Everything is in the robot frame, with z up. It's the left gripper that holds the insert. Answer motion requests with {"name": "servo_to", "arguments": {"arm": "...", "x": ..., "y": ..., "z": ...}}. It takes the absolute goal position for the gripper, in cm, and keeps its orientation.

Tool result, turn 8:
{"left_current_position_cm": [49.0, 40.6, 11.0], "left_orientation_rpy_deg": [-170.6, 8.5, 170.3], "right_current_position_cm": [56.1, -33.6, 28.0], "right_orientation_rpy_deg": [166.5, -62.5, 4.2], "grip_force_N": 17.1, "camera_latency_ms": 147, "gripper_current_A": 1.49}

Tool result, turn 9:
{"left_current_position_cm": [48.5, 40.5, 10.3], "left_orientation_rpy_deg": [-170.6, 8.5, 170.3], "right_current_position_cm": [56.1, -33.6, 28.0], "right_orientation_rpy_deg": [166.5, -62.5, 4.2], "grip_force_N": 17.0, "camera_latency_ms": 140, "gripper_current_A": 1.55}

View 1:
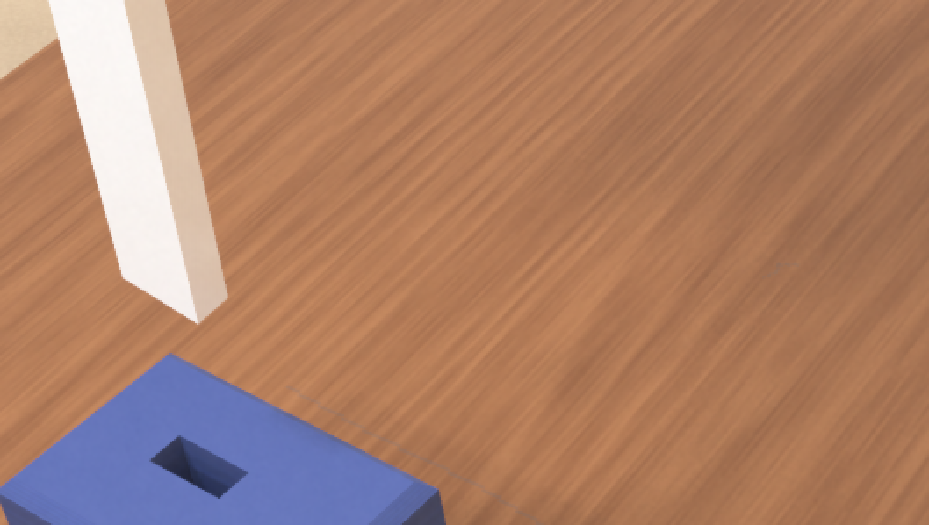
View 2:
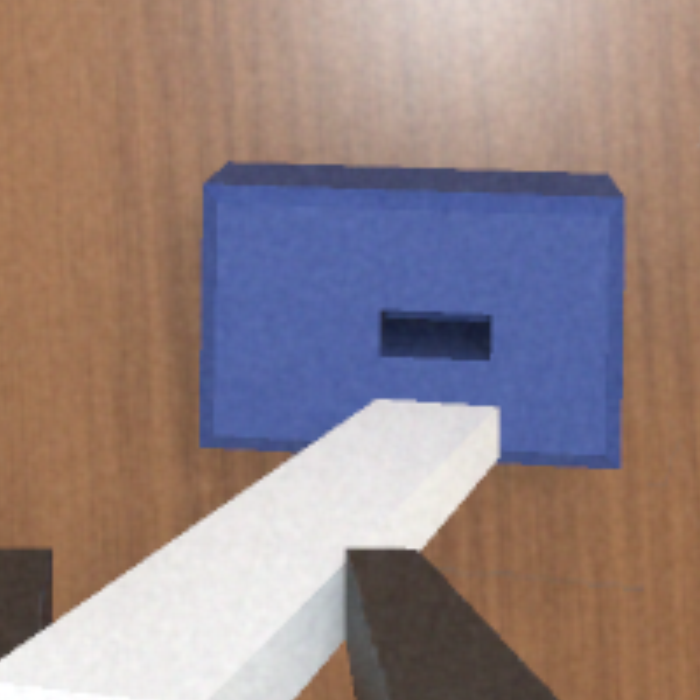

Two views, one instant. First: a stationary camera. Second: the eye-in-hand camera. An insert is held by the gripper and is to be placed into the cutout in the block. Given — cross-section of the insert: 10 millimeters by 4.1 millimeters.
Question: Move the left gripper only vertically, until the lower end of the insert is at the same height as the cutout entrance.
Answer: {"name": "servo_to", "arguments": {"arm": "left", "x": 48.5, "y": 40.5, "z": 8.2}}
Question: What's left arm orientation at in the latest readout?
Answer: [-170.6, 8.5, 170.3]
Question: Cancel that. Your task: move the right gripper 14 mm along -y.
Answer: {"name": "servo_to", "arguments": {"arm": "right", "x": 56.1, "y": -35.0, "z": 28.0}}
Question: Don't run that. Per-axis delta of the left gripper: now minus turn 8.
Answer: [-0.5, -0.1, -0.7]
